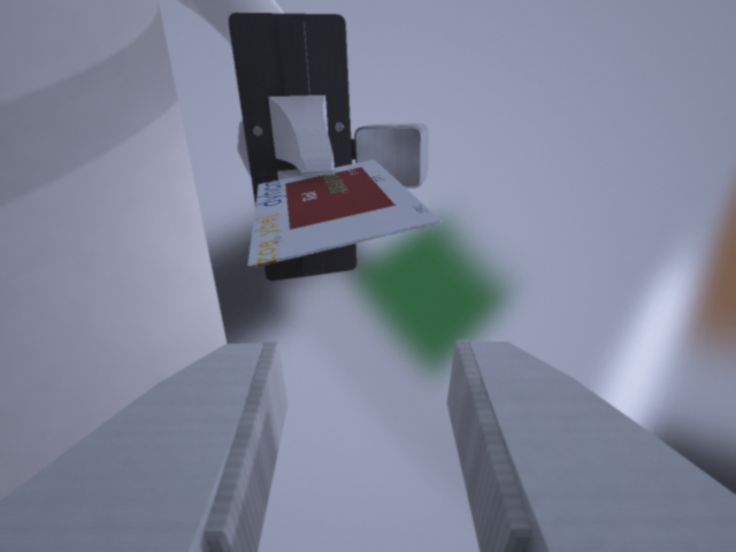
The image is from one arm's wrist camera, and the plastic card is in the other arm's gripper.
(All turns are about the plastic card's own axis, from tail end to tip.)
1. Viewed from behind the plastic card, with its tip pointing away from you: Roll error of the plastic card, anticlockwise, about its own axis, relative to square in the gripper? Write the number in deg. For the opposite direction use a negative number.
-8
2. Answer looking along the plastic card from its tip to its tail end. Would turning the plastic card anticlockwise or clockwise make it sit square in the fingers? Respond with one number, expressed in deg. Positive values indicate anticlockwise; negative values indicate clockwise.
-8
